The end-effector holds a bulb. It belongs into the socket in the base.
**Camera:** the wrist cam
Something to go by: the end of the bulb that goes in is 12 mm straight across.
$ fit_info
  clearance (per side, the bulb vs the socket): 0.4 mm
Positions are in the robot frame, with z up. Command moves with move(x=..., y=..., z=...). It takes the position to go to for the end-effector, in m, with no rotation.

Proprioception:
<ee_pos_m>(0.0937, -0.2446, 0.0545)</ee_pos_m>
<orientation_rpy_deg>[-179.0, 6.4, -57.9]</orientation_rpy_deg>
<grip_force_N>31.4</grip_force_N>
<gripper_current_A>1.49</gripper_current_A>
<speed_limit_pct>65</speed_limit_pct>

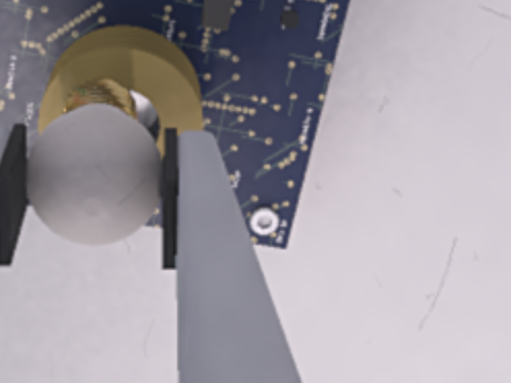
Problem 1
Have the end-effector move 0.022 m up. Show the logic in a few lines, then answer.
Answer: Now at (0.0937, -0.2446, 0.0545)
Move by (0.0000, 0.0000, 0.0220)
x: 0.0937 + 0.0000 = 0.0937
y: -0.2446 + 0.0000 = -0.2446
z: 0.0545 + 0.0220 = 0.0765
So: move(x=0.0937, y=-0.2446, z=0.0765)
